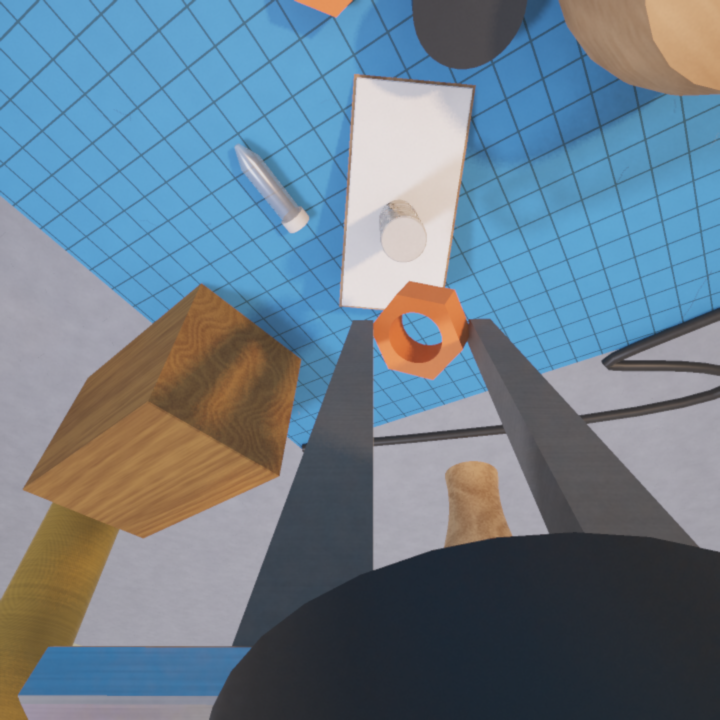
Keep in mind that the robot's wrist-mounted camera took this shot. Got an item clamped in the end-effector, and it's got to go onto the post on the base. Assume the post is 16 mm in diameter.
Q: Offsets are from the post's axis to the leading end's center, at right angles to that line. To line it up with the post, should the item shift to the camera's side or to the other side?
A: the camera's side
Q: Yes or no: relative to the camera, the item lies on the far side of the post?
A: Yes
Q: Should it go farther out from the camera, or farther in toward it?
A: Farther in toward the camera, 24.9 mm.
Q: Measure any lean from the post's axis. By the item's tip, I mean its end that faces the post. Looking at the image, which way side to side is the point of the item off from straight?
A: Right
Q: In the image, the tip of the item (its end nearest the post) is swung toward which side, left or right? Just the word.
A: right
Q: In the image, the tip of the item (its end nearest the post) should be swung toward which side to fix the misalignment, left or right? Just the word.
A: left
